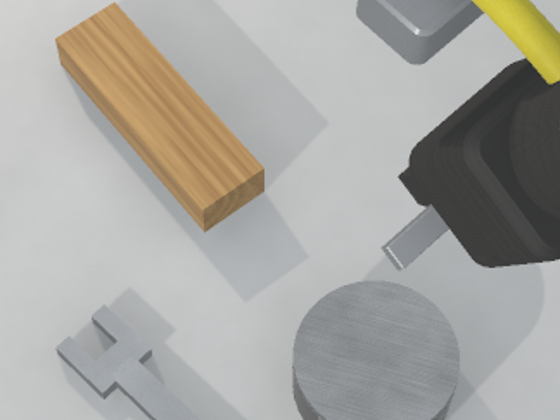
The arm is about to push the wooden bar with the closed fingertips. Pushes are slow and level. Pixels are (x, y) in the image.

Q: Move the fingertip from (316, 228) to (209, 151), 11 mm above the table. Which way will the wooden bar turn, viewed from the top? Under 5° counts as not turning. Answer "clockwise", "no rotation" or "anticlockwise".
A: no rotation
